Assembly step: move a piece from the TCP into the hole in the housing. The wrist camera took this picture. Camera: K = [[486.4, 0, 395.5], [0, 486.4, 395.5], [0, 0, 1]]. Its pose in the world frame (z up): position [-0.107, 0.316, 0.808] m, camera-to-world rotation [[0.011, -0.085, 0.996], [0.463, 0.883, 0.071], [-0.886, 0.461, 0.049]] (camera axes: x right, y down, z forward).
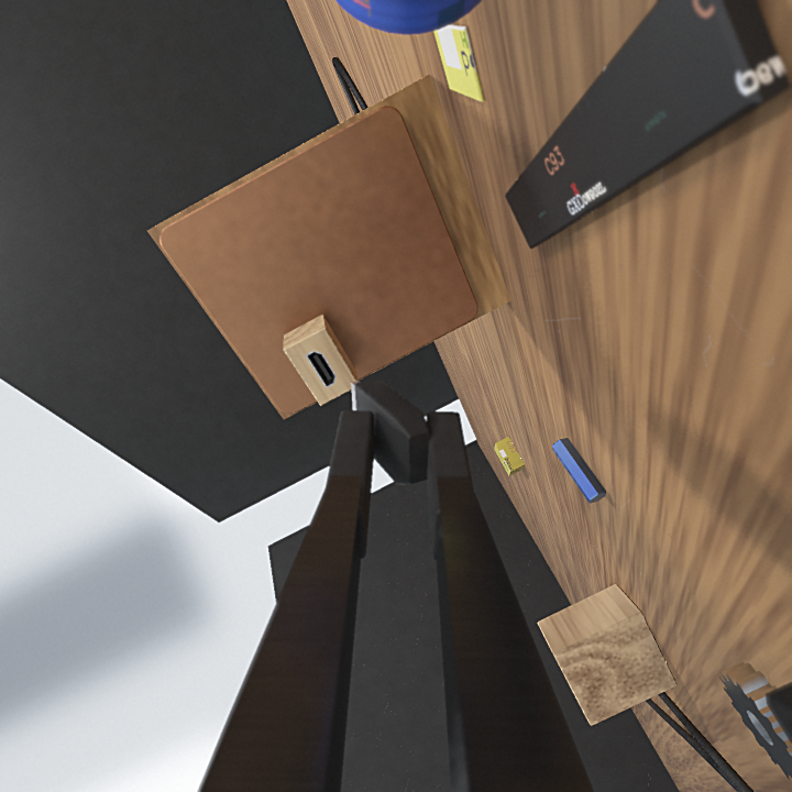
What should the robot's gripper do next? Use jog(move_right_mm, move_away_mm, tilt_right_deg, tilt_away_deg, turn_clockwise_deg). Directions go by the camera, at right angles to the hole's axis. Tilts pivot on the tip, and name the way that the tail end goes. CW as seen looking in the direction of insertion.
jog(-9.9, -3.7, -16, 3, -26)
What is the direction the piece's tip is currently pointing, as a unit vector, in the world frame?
[0.85, -0.45, 0.27]
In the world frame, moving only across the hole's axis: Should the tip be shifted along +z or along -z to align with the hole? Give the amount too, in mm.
8 mm +z
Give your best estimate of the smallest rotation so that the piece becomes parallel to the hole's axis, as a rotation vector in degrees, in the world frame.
[7, 14, 2]
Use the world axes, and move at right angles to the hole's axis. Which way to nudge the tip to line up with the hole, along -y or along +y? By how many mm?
6 mm -y
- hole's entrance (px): x=322, y=368
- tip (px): x=358, y=400
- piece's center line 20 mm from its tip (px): x=383, y=424
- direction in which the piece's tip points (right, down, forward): [-0.44, -0.34, 0.83]
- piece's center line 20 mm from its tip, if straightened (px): x=366, y=431
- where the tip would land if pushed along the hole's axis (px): x=351, y=372
